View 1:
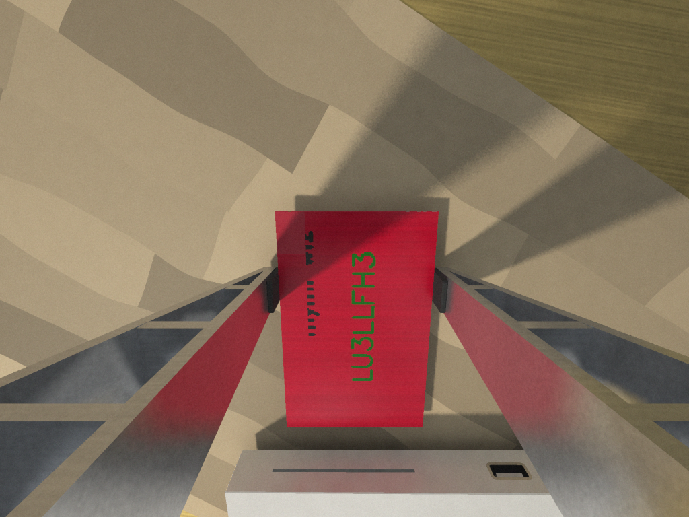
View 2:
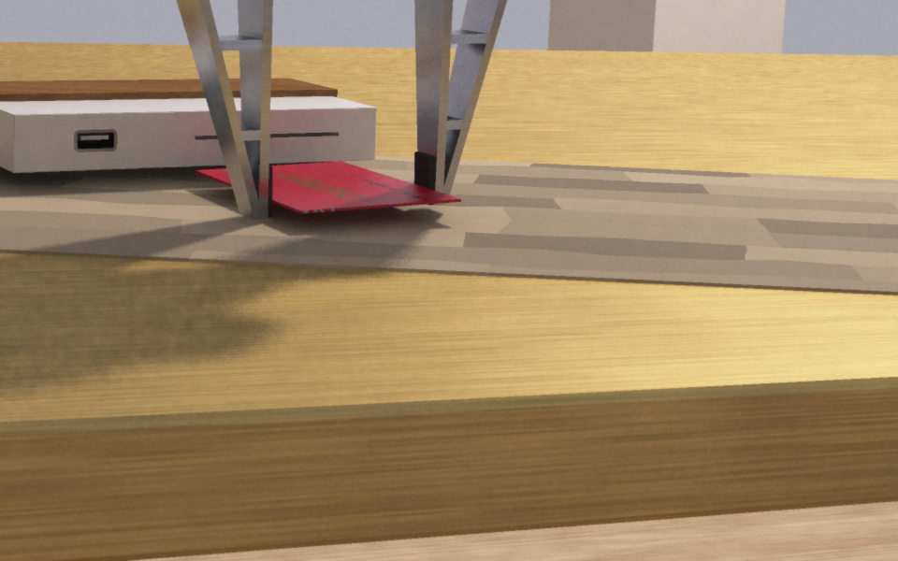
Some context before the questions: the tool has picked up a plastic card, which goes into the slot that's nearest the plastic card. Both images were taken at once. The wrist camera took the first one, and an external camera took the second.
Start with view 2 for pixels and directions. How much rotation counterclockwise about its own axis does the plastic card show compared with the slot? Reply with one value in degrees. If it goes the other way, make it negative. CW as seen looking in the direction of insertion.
2
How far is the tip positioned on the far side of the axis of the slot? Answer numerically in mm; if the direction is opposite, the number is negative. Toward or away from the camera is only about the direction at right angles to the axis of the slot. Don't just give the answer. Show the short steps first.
View 2: tip at (269, 166), slot at (268, 135)
View 1: tip at (354, 427), slot at (343, 470)
Let g be the gap along the axis, d the offset away from view 2's camera, and s the offset downward in view 2
s ≈ 10.0 mm
In view 2 it looks 3.4 mm out along the axis: 0.44 g + 0.9 d - 0.02 s = 3.4
In view 1 it looks 14.3 mm out along the axis: 0.67 g + 0.27 d + 0.69 s = 14.3
Solving: g = 11.7 mm, d = -1.7 mm
Answer: -1.7
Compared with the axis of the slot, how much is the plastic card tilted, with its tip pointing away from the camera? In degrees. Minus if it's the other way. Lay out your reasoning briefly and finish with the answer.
If it were straight, the plastic card would be seen about 26° from end-on
It's seen about 25° from end-on
Its rear end leans 26 - 25 = 1° toward the camera, so its tip points away from the camera
Answer: 1
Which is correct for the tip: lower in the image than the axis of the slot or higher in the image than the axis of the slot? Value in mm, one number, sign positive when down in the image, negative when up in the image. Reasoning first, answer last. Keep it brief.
Tip at (269, 166), slot at (268, 135)
Gap along the axis ≈ 11.7 mm
Pushed straight in, it lands at (255, 162)
Its miss has a component of 28.9 px down in the image
Scale that way ≈ 2.89 px/mm
Offset = 28.9 / 2.89 = 10.0 mm
Answer: 10.0
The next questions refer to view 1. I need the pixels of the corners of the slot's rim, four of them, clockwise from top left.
(275, 468), (411, 469), (412, 472), (274, 471)
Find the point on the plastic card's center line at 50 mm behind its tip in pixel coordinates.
(355, 311)
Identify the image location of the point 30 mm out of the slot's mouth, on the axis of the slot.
(340, 403)
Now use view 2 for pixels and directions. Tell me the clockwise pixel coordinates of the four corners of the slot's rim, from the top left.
(197, 135), (336, 132), (336, 135), (197, 139)
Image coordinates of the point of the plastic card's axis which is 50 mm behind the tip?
(332, 188)
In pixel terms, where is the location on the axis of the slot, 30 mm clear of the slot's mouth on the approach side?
(306, 147)
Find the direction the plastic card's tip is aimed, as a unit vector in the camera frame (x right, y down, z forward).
[-0.48, -0.19, 0.86]
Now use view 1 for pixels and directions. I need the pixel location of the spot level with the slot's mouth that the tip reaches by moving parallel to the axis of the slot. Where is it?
(355, 451)
